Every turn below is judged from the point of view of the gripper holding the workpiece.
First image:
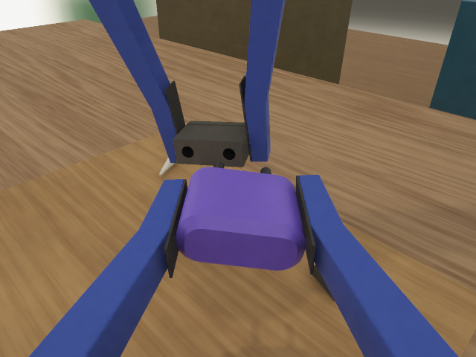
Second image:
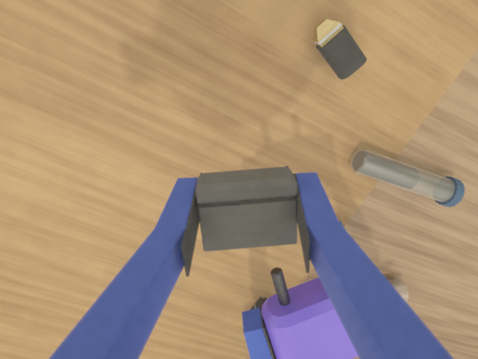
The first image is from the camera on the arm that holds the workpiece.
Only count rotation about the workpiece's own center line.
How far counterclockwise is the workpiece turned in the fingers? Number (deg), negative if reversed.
-10

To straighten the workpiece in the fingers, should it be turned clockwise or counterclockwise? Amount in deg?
counterclockwise, 10 degrees
